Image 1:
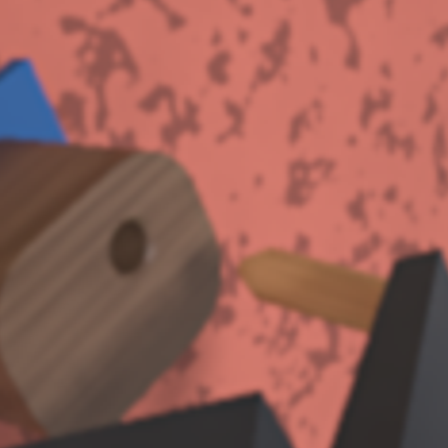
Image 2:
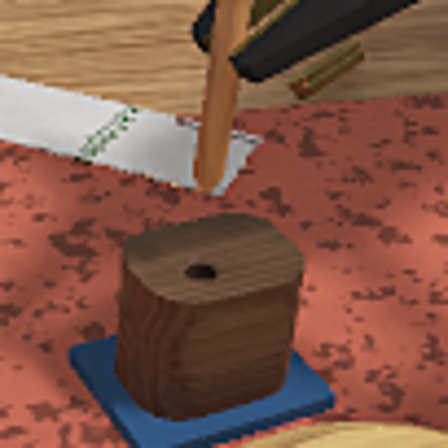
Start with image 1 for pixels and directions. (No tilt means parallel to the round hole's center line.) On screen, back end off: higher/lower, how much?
Lower, 4.5°

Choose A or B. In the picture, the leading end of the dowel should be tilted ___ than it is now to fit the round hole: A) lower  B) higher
A

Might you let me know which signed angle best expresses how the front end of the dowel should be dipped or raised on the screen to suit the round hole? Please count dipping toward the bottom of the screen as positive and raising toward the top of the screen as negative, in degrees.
+4.5°
